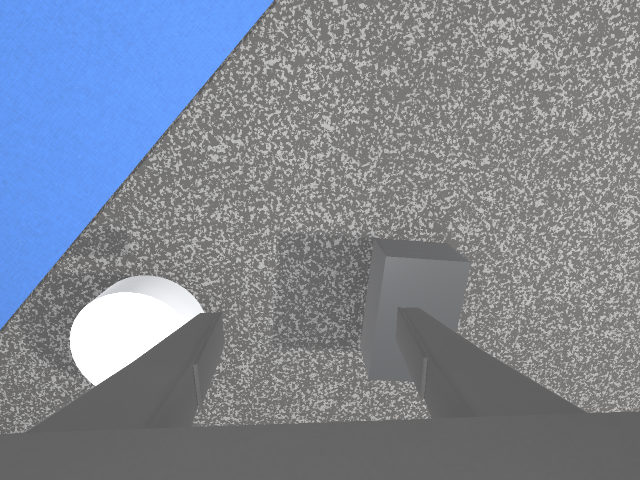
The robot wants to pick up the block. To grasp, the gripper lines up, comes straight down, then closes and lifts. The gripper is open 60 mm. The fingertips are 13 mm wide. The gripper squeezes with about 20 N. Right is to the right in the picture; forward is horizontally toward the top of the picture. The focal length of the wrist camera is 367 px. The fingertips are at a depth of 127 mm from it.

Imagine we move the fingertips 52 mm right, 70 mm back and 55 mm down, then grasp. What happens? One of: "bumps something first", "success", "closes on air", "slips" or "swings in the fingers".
closes on air
